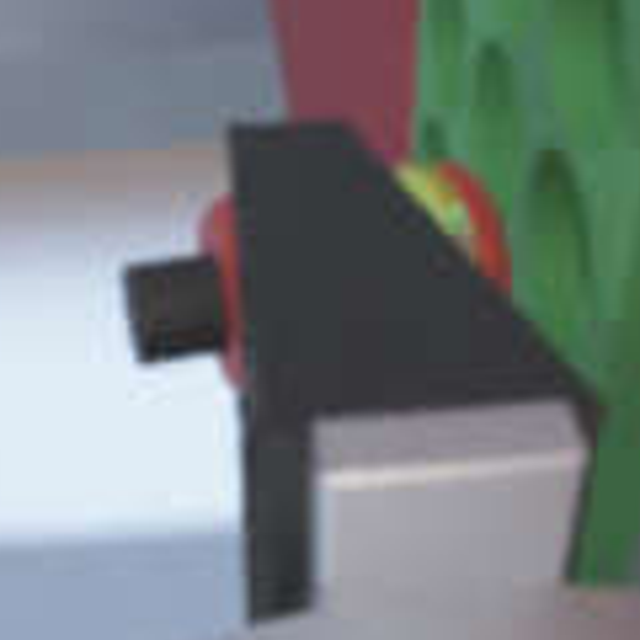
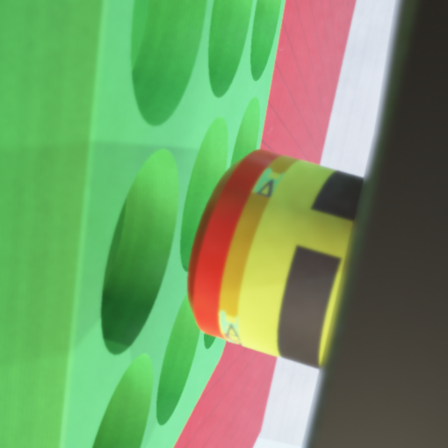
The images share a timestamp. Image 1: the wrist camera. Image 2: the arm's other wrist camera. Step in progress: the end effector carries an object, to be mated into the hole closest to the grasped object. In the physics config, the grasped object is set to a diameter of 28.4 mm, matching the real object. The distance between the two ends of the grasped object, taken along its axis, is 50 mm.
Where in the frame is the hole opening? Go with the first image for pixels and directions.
(556, 252)

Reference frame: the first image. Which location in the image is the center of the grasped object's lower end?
(475, 257)

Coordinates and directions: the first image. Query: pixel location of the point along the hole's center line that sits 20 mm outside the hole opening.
(418, 264)

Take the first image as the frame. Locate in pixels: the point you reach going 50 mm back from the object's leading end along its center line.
(131, 316)

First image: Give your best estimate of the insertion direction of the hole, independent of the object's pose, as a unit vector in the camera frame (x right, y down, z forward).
[1.00, -0.06, 0.07]

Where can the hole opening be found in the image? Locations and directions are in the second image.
(144, 251)

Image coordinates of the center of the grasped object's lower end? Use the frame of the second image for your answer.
(225, 237)

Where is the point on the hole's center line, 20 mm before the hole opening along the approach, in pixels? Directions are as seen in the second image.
(280, 281)

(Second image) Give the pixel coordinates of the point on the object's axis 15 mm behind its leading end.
(320, 266)

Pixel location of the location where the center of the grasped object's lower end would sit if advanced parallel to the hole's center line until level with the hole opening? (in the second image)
(157, 222)

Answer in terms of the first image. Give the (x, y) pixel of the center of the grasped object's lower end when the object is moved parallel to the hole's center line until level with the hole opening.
(544, 251)

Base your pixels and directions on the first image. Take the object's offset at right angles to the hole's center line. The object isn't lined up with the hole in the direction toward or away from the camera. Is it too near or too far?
Too far

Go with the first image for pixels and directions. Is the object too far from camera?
Yes

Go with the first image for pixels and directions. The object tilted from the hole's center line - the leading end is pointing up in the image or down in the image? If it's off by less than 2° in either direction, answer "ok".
up

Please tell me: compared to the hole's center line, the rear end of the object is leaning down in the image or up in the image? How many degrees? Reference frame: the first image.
down, 5°

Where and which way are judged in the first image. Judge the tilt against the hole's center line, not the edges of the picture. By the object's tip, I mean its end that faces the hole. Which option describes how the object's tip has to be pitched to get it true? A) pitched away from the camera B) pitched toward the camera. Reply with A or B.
B

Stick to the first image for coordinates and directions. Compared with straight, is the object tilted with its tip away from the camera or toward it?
It's tilted with its tip away from the camera.
